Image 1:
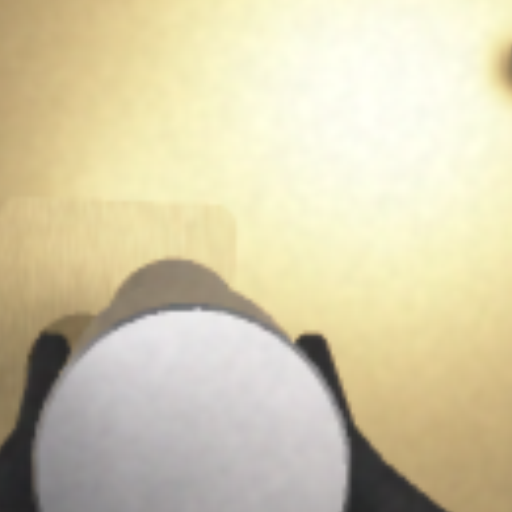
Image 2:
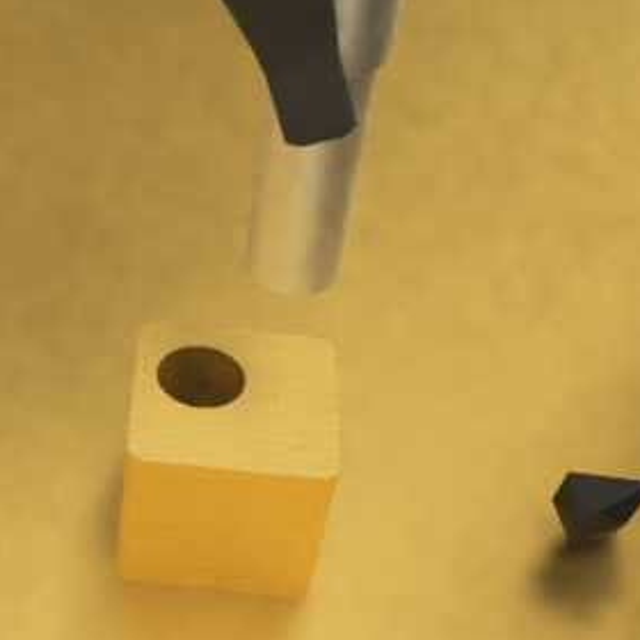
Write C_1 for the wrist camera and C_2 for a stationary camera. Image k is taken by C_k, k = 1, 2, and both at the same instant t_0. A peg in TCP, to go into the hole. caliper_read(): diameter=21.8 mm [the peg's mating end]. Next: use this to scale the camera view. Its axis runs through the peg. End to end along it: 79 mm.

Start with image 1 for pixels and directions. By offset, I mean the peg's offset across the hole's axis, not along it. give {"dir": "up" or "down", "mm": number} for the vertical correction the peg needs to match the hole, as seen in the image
{"dir": "down", "mm": 15.2}
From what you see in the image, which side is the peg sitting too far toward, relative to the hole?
The right
